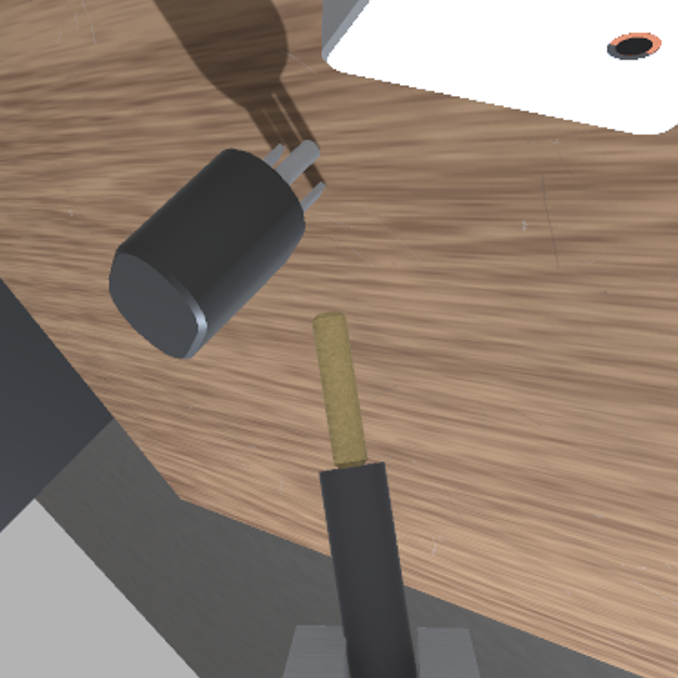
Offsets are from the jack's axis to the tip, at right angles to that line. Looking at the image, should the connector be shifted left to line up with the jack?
No
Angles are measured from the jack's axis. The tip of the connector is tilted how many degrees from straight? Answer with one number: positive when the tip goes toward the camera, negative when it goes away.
+11°
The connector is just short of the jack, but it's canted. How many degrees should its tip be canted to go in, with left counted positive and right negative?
-8°
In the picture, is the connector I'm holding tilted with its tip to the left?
Yes
